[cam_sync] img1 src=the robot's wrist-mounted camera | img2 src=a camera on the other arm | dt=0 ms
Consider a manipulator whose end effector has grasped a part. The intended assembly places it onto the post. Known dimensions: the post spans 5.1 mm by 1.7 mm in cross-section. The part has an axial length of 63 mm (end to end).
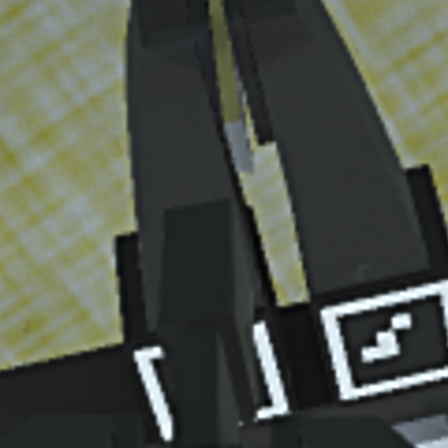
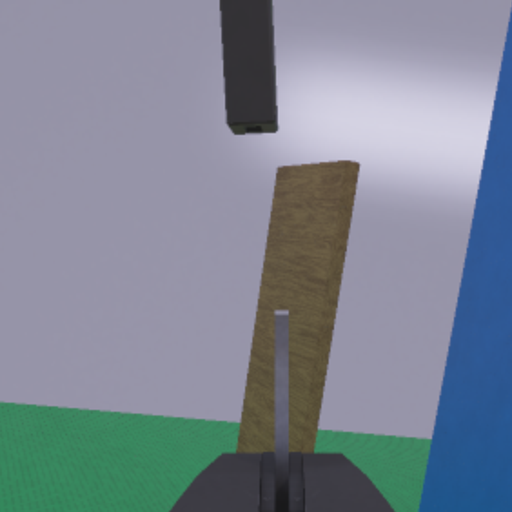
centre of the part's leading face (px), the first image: (208, 251)
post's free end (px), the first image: (239, 147)
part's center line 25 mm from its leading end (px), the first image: (207, 417)
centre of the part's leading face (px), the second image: (253, 129)
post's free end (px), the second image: (282, 312)
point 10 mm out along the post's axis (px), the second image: (282, 230)
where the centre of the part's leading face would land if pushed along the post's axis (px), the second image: (254, 311)
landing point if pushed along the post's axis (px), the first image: (196, 134)
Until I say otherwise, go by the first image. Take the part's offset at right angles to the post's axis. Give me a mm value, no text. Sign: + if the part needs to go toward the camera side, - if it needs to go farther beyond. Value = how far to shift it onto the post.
-2
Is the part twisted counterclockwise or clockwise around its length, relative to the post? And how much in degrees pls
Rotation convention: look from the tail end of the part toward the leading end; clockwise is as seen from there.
clockwise, 2°
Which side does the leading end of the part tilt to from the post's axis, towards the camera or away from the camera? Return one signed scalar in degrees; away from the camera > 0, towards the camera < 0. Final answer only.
1
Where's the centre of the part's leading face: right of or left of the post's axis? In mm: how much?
left, 4 mm
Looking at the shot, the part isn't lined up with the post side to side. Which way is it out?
Left
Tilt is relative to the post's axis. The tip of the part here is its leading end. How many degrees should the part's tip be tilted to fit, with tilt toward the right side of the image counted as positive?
-3°
